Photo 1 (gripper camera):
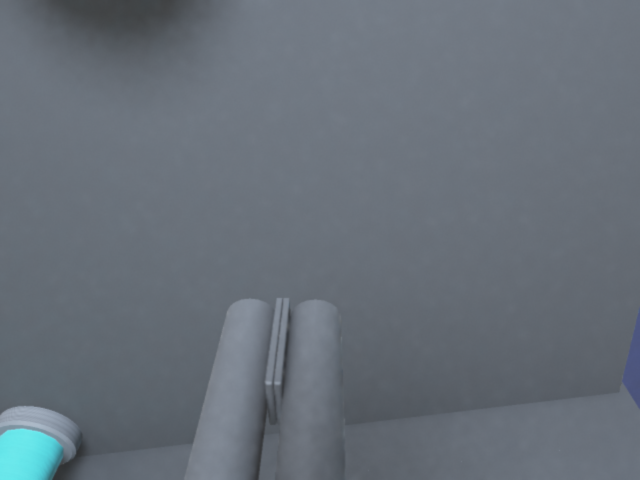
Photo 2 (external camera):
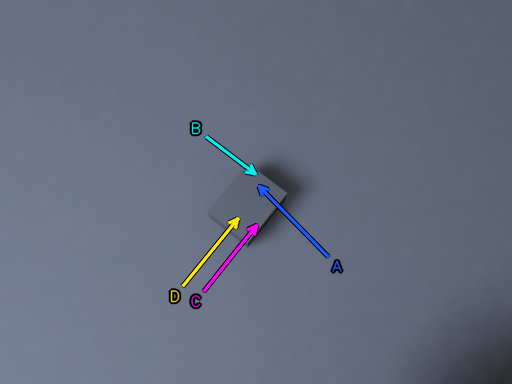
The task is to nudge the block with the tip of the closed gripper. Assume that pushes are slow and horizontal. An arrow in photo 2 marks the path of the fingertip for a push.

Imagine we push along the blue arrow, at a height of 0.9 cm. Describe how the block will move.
It slides, and turns counterclockwise by about 60° (seen from above).
